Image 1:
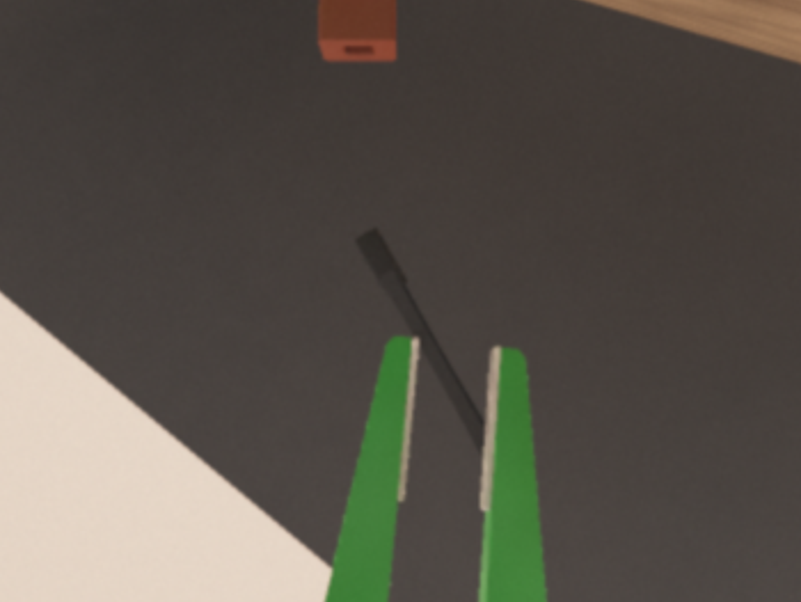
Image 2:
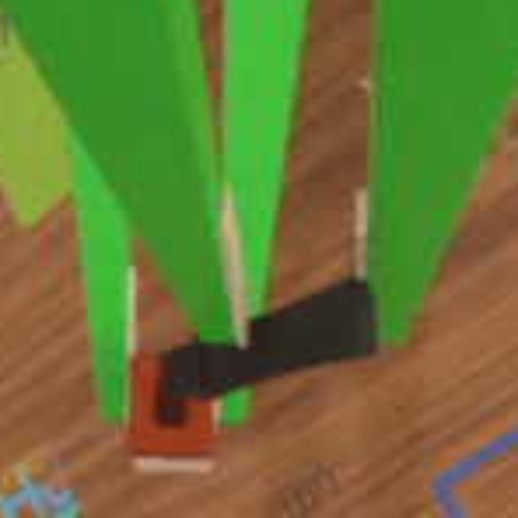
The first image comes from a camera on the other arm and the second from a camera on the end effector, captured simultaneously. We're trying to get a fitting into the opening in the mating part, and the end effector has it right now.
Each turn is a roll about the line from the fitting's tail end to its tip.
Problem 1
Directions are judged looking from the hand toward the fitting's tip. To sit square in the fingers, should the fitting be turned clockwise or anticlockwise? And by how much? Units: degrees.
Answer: 5° clockwise

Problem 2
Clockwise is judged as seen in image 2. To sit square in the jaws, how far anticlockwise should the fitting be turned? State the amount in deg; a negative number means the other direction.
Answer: -5

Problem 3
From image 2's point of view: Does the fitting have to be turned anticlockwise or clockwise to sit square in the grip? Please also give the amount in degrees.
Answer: 5° clockwise
